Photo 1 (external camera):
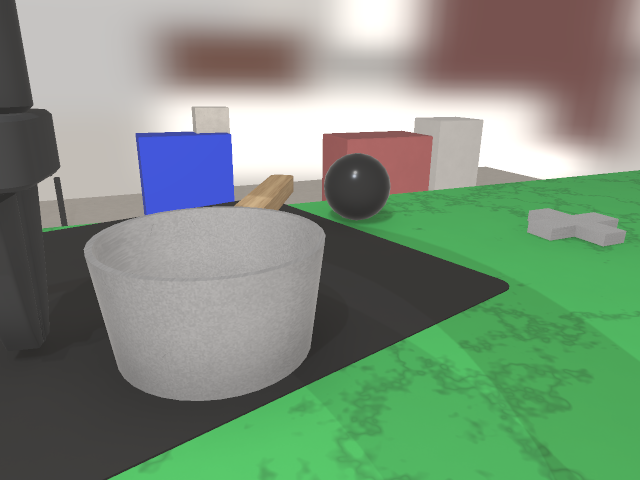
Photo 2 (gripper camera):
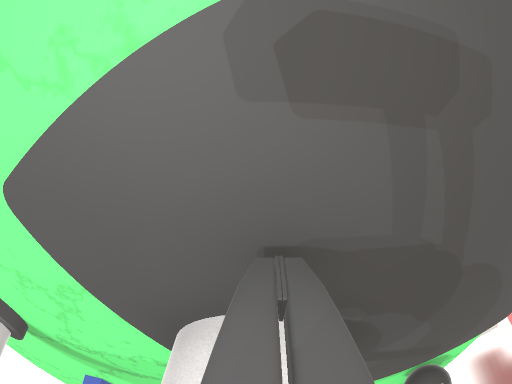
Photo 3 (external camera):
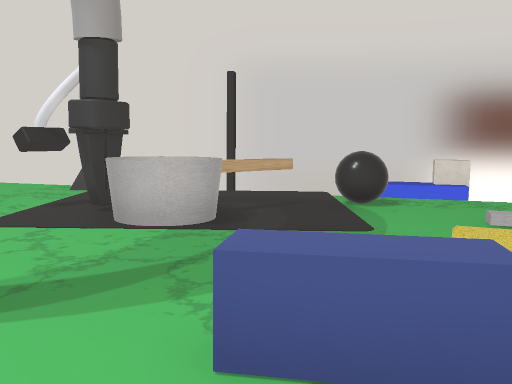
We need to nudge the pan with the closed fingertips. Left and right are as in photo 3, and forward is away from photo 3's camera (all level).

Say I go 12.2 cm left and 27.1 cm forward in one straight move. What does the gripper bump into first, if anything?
The pyramid
